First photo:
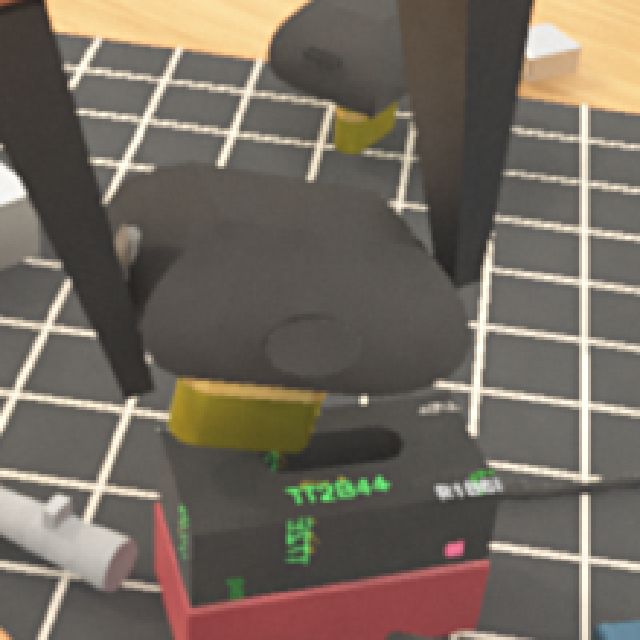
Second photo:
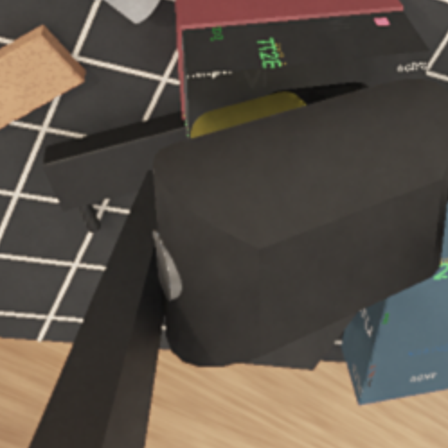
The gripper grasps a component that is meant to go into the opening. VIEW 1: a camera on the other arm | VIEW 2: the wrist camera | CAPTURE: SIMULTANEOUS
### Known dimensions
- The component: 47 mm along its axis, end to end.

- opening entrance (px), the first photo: (332, 449)
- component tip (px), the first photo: (238, 435)
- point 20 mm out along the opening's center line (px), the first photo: (341, 366)
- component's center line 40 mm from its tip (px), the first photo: (295, 241)
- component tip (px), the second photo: (245, 118)
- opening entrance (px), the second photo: (316, 102)
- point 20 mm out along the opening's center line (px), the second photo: (339, 162)
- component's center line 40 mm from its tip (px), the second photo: (333, 236)
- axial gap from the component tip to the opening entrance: 5 mm
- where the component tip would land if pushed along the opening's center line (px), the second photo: (242, 104)
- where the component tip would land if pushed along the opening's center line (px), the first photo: (237, 455)
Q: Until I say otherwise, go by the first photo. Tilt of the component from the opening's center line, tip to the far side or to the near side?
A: near side
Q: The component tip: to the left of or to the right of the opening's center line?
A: left
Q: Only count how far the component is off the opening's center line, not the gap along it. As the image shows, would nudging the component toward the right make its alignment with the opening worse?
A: No
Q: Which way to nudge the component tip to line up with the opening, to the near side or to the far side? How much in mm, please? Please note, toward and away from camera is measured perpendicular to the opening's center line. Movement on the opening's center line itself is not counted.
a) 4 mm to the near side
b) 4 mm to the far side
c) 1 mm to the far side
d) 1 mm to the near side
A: b
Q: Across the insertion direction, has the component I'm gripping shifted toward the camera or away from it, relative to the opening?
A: It has shifted toward the camera.
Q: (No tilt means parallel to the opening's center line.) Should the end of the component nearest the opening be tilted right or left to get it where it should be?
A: right
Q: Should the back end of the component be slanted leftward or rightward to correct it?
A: It should be slanted leftward.
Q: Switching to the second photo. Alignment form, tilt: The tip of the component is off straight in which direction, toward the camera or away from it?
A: The tip is off straight by 3° away from the camera.
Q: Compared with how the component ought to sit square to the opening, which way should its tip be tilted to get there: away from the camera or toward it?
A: Toward it
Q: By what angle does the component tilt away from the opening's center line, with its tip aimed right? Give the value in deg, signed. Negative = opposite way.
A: -16
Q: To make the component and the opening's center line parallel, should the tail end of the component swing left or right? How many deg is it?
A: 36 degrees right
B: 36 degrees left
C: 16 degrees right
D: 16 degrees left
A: D
